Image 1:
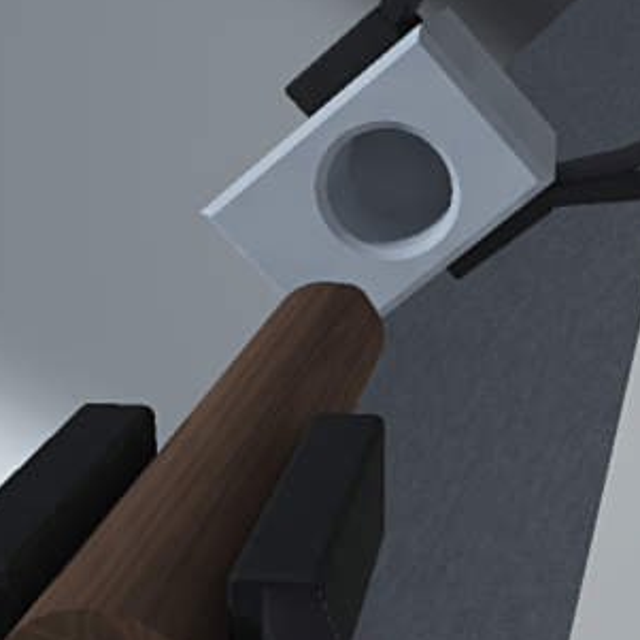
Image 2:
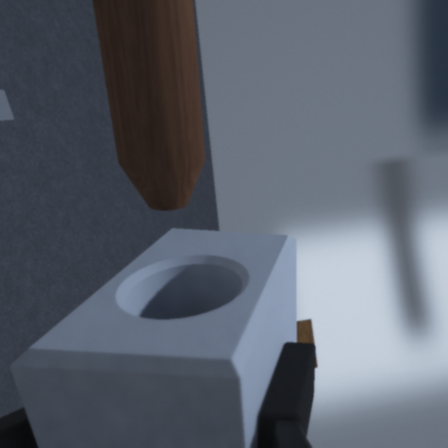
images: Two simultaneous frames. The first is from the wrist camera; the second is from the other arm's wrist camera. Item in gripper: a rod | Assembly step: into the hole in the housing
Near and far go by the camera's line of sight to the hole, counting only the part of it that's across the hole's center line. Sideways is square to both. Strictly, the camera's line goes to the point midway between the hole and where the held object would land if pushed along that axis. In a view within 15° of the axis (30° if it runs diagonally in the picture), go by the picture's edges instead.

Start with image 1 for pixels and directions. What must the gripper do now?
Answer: Move the rod 5.5 mm right and 16.1 mm up in the image. Then guide it straight in.
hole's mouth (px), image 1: (387, 191)
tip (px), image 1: (345, 306)
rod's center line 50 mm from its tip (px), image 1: (226, 494)
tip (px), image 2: (168, 204)
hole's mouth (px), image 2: (186, 282)
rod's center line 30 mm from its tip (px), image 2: (152, 63)
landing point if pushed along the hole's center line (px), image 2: (174, 249)
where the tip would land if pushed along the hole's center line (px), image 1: (361, 279)
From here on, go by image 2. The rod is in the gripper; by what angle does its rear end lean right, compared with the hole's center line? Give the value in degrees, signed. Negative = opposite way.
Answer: 1
